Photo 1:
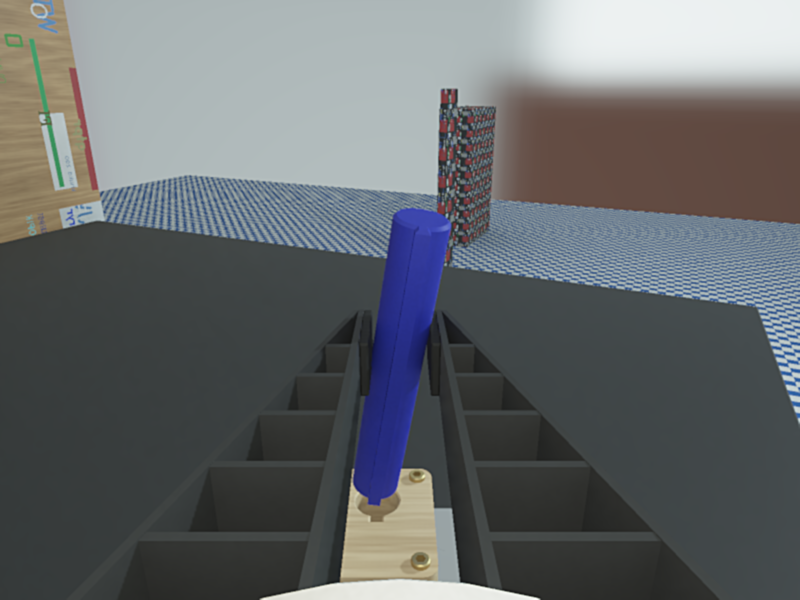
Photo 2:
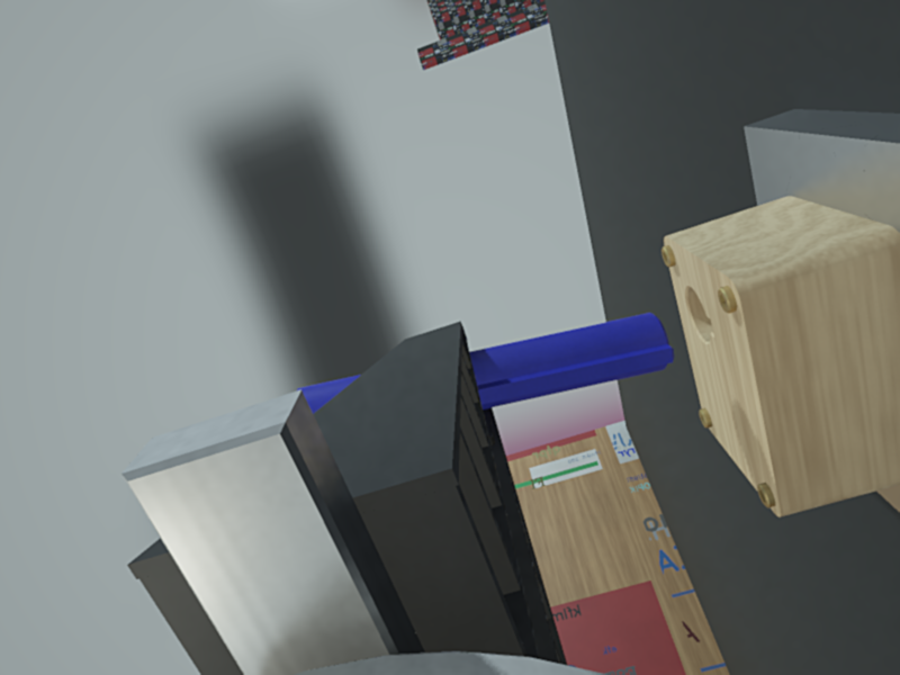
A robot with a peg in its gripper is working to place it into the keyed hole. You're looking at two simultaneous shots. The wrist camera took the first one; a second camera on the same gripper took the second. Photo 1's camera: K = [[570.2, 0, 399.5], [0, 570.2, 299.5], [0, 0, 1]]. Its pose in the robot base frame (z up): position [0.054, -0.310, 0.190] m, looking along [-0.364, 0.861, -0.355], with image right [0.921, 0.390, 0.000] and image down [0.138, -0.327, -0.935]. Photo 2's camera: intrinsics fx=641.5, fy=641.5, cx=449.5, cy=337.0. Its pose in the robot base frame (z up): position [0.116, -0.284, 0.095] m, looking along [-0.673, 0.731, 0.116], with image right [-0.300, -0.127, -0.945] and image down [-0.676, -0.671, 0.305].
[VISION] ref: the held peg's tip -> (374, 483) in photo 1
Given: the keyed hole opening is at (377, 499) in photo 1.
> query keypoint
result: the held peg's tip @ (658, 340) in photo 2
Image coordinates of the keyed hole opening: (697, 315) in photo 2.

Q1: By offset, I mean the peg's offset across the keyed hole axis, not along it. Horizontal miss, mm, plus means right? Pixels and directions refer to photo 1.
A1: -0.7 mm

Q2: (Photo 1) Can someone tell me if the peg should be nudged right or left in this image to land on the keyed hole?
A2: It should be nudged right.

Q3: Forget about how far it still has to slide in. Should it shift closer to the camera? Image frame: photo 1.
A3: No

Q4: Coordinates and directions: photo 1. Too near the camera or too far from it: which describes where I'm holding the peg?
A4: Too near the camera.

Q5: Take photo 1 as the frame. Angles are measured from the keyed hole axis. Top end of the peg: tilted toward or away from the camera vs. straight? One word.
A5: toward
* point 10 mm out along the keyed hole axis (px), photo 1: (376, 476)
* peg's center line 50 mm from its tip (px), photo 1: (396, 361)
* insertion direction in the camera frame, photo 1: [0.00, 0.93, 0.35]
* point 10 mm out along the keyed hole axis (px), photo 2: (661, 326)
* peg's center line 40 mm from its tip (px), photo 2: (511, 372)
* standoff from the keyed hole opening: 1.32 cm
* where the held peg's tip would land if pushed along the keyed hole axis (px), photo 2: (707, 325)
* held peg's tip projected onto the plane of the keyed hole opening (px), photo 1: (375, 514)
